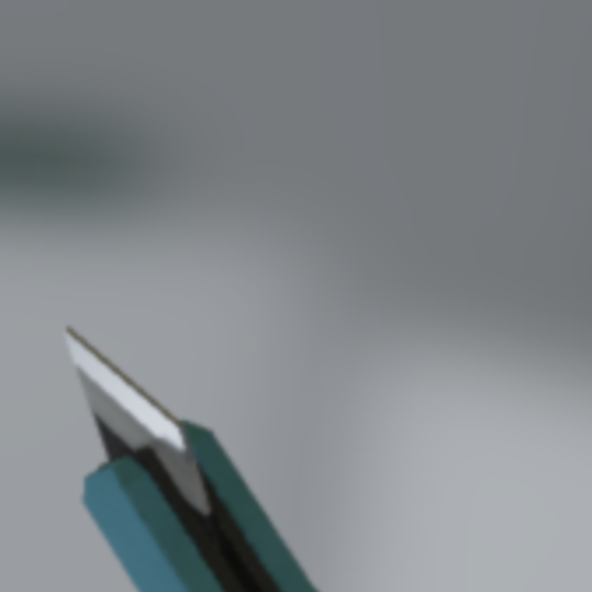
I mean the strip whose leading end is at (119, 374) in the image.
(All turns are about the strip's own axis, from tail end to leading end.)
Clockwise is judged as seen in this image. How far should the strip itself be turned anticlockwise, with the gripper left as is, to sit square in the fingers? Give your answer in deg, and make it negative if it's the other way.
4
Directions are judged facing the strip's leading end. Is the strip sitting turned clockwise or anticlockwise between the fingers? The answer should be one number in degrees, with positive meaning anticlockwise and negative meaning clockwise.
-4
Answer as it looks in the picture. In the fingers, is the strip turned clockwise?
Yes
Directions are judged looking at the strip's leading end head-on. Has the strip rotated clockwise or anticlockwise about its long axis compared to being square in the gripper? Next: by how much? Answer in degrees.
4 deg clockwise
